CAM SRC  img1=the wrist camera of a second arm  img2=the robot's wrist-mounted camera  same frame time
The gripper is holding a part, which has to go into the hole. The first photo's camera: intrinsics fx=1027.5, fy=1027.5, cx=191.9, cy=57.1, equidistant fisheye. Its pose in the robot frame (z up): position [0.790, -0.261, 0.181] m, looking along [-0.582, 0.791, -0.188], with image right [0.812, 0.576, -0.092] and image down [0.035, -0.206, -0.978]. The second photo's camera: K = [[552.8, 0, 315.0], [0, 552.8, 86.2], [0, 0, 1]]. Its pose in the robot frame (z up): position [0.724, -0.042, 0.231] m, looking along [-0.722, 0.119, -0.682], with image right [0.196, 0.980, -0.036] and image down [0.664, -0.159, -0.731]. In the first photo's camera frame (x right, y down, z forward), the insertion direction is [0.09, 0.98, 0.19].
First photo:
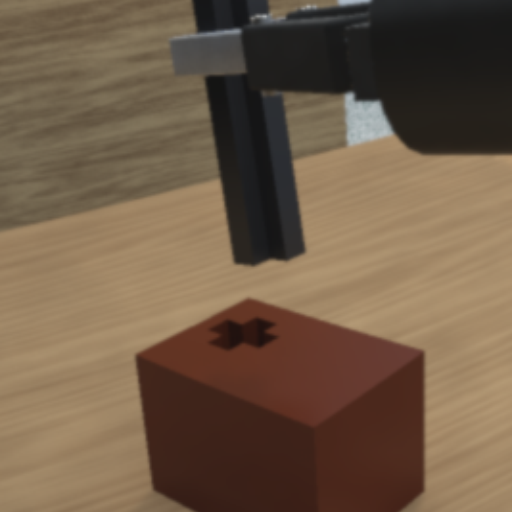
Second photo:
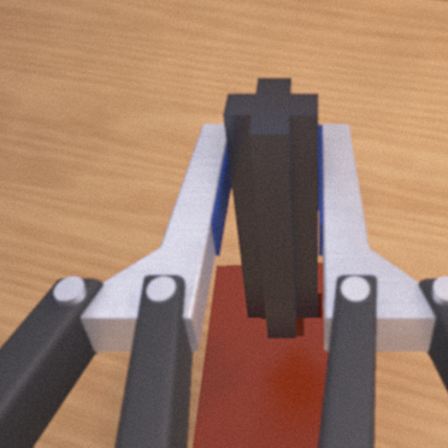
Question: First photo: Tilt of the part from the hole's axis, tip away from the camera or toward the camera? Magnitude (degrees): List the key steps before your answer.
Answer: If it were straight, the part would be seen about 68° from end-on
It's seen about 75° from end-on
Its back end leans 75 - 68 = 7° away from the camera, so its tip points toward the camera
So: toward, 7 deg
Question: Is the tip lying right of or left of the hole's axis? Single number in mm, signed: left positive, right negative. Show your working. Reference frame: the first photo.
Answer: Tip at [269, 254], hole at [242, 333]
Gap along the axis ≈ 28.1 mm
Pushed straight in, it lands at [276, 345]
Its miss has a component of 32.3 px right
Scale that way ≈ 3.51 px/mm
Offset = 32.3 / 3.51 = 9.2 mm
So: -9.2
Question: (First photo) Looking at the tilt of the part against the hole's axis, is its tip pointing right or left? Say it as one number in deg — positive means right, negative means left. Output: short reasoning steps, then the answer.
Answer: Tip at [269, 254]
50 mm back along its center line: [241, 73]
If it were straight, that would be at [255, 74]
The difference has a component of 13.5 px left
At about 3.82 px/mm, that's 13.5 / 3.82 = 3.5 mm
Its back end leans asin(3.5 / 50) = 4° that way, so its tip points right
So: 4
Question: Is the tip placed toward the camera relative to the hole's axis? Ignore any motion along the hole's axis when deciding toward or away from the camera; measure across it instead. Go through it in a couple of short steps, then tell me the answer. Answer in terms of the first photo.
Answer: The first photo: tip at [269, 254], hole at [242, 333]
The second photo: tip at [283, 305], hole at [291, 306]
Let g be the gap along the axis, d the offset away from the first photo's camera, and s the offset to the right in the first photo
s ≈ 9.2 mm
In the first photo it looks 20.9 mm out along the axis: 0.9 g + 0.44 d - 0.01 s = 20.9
In the second photo it looks -2.4 mm across the axis (right is positive): 0.81 d + 0.58 s = -2.4
Solving: g = 28.0 mm, d = -9.6 mm
So: yes
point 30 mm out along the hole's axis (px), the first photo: [234, 238]
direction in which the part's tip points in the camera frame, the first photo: [0.16, 0.99, 0.06]
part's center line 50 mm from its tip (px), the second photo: [276, 182]
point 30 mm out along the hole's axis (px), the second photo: [285, 260]
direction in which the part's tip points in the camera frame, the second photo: [0.00, 0.82, 0.58]
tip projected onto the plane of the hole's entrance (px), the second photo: [289, 345]
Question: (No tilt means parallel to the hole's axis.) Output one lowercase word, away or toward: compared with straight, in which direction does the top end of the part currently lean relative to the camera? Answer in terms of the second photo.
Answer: away
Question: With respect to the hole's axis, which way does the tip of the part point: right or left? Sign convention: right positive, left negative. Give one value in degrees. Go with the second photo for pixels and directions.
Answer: -3
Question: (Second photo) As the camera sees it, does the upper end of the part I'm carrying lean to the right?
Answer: Yes
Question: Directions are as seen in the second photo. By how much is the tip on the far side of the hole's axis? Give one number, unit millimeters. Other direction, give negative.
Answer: -13.0
